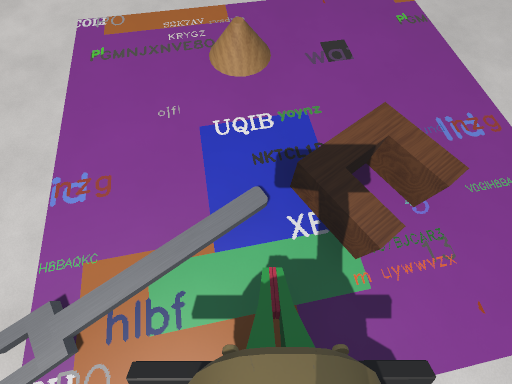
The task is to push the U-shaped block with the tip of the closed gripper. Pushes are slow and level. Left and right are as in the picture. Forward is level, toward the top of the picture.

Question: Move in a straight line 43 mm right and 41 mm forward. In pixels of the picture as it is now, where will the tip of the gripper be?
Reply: (341, 199)

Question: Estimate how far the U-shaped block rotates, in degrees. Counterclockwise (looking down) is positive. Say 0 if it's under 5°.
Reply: 0
